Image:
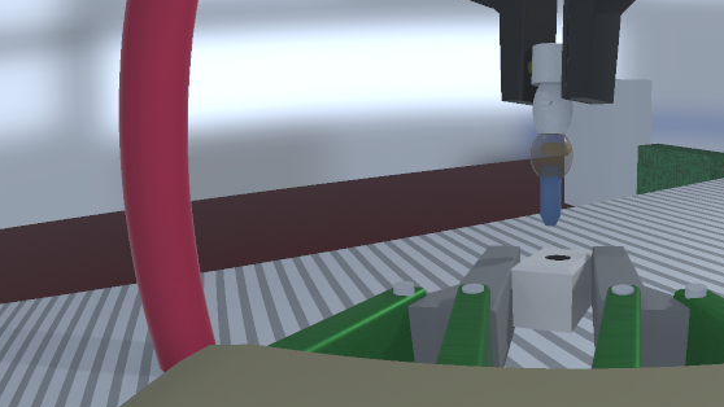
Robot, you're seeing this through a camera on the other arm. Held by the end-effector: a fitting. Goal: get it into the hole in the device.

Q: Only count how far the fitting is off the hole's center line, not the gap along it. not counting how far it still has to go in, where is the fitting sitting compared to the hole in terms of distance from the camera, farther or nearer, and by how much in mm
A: farther, 2.5 mm
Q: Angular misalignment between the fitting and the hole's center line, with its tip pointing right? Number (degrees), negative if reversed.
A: 0
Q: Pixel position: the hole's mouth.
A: (557, 257)
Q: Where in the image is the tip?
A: (550, 225)
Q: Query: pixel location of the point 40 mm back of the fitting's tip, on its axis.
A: (553, 74)
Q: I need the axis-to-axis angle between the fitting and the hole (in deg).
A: 0°
